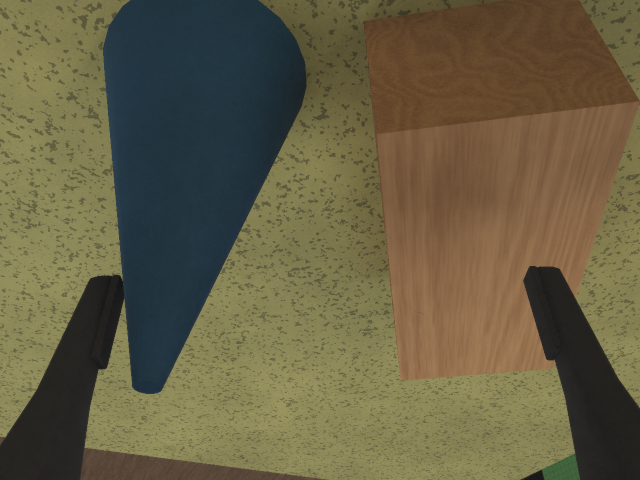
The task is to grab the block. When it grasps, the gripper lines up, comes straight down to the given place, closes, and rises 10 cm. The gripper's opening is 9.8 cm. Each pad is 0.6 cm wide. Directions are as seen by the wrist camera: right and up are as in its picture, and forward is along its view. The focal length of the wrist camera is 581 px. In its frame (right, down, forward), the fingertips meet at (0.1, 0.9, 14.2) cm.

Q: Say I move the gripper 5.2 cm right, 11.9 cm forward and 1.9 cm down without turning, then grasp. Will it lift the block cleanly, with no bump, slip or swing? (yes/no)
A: no
